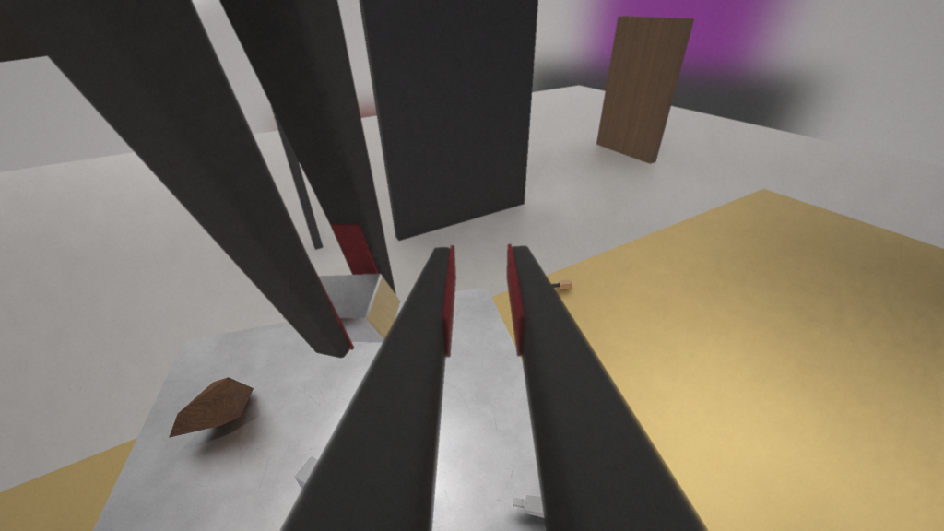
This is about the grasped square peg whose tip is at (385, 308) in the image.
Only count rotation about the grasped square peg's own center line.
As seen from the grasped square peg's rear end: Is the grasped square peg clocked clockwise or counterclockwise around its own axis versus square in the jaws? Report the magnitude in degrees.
clockwise, 18 degrees
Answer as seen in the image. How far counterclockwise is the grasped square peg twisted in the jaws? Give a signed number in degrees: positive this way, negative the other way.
18
